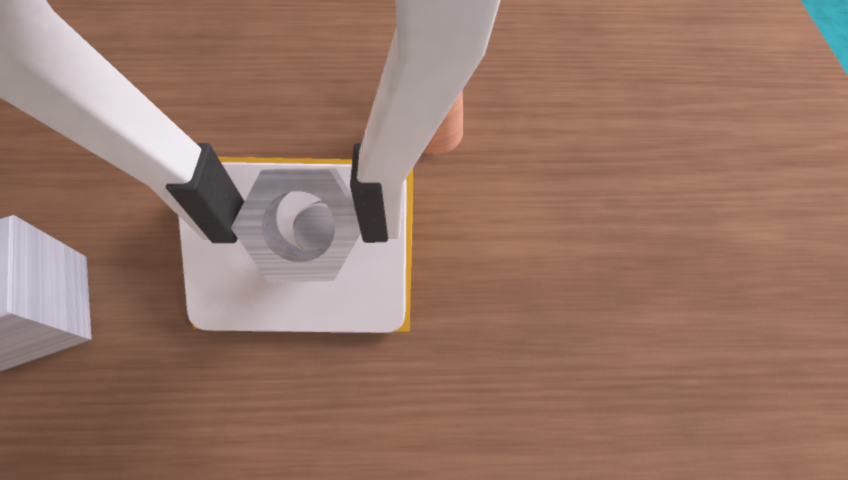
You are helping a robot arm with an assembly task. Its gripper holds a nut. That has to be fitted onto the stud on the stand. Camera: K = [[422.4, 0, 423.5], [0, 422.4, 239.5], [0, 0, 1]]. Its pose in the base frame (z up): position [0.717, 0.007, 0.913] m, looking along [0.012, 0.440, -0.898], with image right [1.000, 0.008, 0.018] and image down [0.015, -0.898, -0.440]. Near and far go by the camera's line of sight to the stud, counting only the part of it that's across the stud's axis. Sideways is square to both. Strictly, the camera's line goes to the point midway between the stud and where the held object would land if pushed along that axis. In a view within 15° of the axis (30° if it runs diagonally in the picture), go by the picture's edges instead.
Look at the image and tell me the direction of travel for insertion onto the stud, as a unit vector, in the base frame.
[0.00, 0.60, -0.80]

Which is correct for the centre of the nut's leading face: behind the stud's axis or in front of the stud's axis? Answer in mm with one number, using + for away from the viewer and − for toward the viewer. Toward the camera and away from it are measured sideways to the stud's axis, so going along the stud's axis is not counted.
-3

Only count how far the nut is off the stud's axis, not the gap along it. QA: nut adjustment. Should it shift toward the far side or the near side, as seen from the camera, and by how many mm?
Far side, 3 mm

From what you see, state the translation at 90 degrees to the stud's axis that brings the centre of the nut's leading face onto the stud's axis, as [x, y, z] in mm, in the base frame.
[0.1, -4.9, -3.6]

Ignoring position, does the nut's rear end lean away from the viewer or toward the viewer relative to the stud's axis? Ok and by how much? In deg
4° toward

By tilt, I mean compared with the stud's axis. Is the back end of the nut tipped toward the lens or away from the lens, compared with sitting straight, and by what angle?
Toward the lens, 4°

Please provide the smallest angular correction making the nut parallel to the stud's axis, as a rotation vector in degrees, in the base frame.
[0, -4, -3]
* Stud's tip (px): (319, 230)
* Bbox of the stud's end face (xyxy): [294, 205, 344, 255]
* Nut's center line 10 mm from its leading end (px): (303, 223)
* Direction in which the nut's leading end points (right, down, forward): [-0.10, -0.19, 0.98]
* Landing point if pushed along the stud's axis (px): (318, 213)
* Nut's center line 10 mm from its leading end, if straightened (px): (300, 223)
